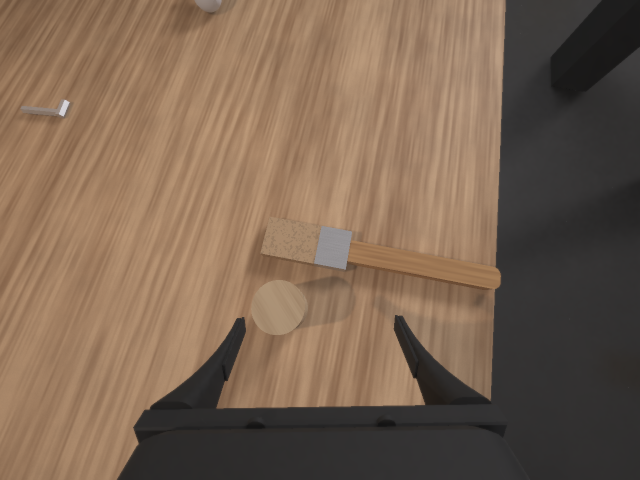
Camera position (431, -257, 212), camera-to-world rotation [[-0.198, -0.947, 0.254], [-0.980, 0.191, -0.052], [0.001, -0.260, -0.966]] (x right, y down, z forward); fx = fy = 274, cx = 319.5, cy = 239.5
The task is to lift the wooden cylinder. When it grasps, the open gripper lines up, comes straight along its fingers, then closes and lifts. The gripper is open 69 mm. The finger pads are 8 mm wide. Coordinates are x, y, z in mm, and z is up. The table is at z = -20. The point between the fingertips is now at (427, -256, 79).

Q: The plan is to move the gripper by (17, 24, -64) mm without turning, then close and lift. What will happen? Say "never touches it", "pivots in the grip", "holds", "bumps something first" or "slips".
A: holds
